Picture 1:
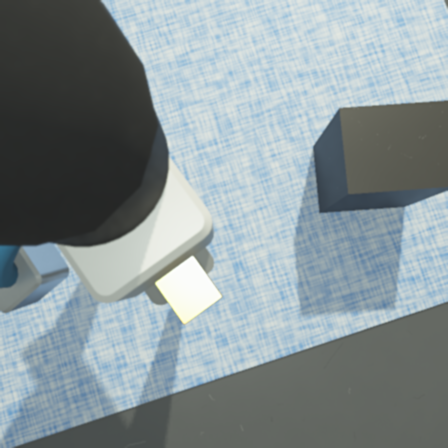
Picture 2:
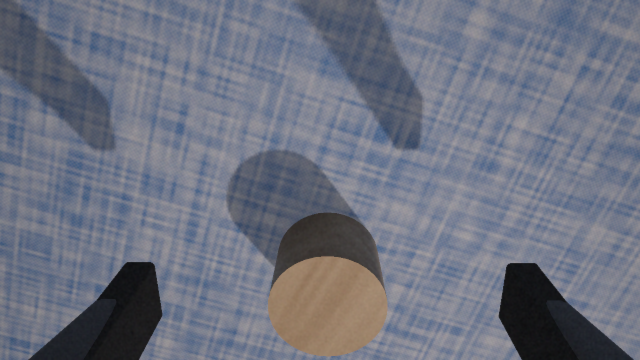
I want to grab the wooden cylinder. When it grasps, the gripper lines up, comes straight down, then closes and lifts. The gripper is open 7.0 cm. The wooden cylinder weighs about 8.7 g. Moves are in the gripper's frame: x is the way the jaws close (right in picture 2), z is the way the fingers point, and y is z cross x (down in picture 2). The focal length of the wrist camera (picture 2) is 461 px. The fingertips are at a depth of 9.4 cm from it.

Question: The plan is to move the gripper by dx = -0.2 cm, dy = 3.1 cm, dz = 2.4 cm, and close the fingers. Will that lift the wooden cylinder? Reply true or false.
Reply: false
